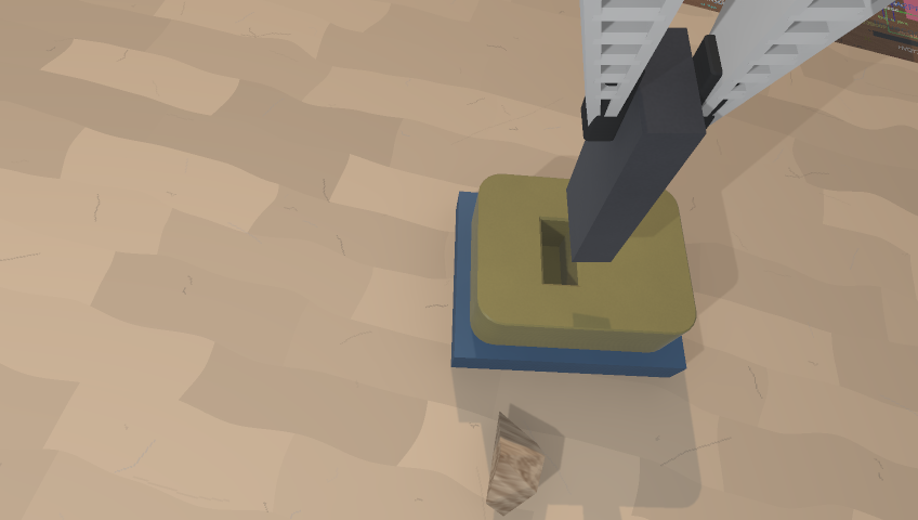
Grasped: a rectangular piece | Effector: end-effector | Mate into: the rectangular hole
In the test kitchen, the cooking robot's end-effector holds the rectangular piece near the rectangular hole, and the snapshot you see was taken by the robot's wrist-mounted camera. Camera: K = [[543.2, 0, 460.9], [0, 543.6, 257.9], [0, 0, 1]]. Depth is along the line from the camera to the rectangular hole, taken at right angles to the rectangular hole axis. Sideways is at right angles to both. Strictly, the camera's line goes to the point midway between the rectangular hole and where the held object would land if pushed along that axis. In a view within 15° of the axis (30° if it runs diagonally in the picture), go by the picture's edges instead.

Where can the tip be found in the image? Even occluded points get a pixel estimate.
(587, 224)
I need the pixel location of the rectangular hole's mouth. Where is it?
(559, 250)
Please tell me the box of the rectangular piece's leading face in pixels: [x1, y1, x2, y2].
[566, 189, 610, 262]
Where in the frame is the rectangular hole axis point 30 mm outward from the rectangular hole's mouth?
(581, 215)
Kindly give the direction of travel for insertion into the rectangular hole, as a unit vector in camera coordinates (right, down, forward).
[-0.10, 0.43, 0.90]
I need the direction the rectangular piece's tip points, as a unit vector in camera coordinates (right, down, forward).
[0.00, 0.35, 0.94]
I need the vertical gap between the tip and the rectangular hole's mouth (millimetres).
28 mm
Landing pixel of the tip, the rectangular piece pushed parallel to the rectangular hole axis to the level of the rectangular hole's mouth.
(567, 256)
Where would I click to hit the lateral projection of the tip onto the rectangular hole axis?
(579, 218)
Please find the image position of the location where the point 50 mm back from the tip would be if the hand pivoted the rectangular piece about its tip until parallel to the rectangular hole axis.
(641, 141)
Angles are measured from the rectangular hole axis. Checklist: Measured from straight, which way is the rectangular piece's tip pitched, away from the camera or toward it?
The tip is pitched 7.0° away from the camera.
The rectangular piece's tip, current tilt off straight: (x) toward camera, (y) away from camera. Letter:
y
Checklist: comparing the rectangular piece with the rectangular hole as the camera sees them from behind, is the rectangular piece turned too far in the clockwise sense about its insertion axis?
No
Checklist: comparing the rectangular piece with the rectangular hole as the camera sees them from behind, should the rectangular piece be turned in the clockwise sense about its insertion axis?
Yes
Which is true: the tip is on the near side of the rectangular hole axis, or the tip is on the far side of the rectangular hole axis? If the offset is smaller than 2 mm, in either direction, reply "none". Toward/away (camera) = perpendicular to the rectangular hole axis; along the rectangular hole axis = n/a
none
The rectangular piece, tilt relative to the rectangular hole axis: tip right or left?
right
